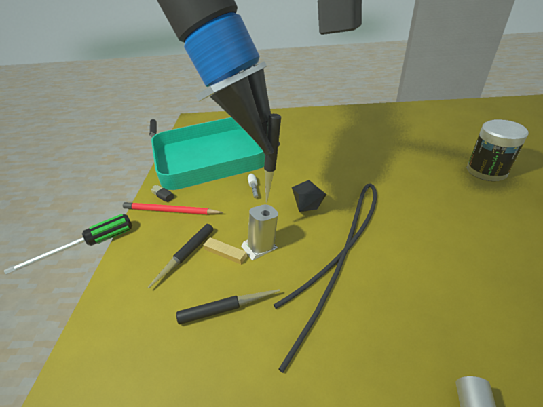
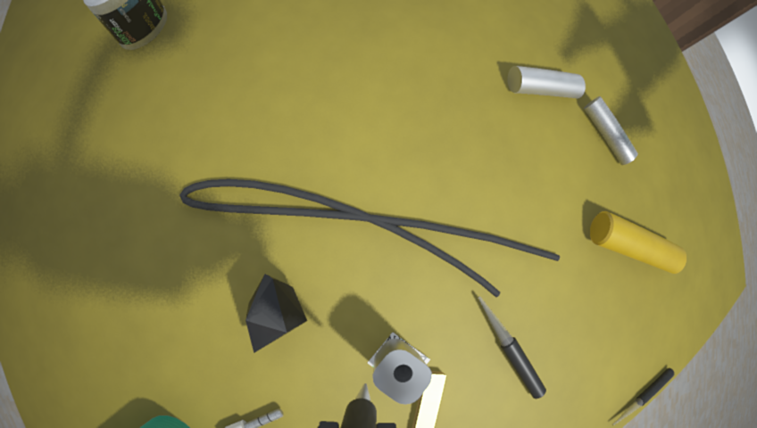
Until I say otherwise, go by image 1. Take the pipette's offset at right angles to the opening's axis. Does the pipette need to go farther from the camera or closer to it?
Closer to the camera, by 20.8 mm.
